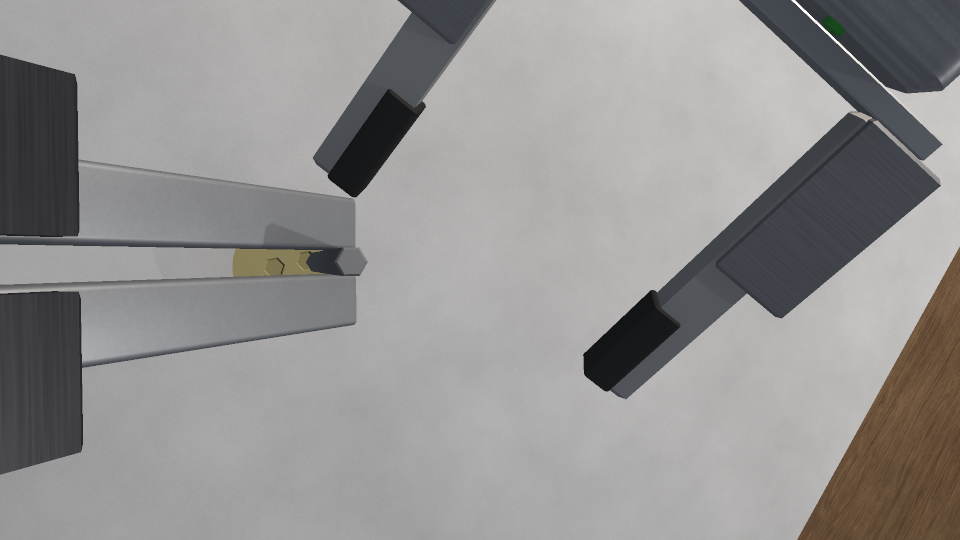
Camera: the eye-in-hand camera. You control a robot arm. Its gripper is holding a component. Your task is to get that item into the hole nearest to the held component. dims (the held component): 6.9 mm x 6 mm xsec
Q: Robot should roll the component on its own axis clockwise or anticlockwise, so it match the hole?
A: anticlockwise
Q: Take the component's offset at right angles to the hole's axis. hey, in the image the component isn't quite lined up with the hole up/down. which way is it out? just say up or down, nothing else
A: down
